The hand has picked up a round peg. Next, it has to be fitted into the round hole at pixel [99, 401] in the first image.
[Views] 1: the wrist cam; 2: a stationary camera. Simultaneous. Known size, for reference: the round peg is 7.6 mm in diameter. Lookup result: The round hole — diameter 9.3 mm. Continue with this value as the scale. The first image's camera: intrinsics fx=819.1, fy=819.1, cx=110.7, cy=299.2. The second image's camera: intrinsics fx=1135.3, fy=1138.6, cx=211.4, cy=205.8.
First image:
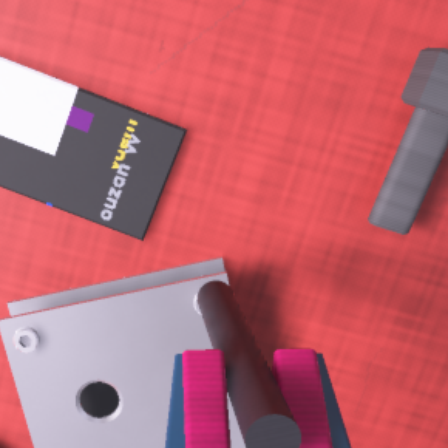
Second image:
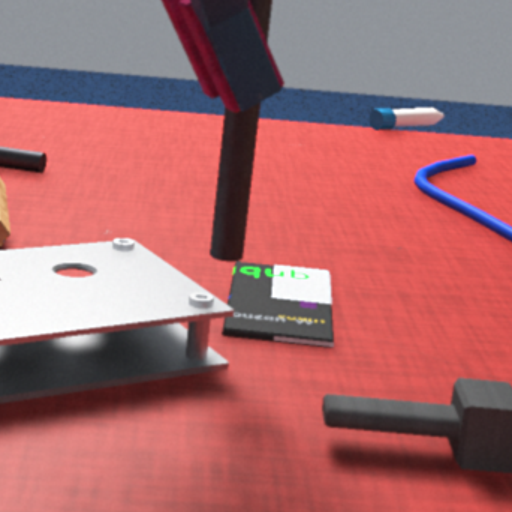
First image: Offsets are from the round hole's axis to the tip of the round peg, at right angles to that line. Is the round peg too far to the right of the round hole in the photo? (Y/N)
Y
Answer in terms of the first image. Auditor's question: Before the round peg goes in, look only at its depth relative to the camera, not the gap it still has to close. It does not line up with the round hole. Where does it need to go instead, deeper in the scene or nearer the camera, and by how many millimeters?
Deeper in the scene, 29 mm
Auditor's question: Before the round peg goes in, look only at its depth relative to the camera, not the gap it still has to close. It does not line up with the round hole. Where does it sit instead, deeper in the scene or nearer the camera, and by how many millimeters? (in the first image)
Nearer the camera, 29 mm
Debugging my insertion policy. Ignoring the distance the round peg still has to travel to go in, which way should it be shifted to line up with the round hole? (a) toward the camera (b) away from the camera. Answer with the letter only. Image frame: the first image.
b
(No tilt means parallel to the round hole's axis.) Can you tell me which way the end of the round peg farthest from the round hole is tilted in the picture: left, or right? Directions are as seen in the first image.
Right
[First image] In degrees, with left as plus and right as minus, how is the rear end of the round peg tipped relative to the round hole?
-3°
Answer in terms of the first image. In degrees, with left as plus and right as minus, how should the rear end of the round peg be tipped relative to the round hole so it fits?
+3°
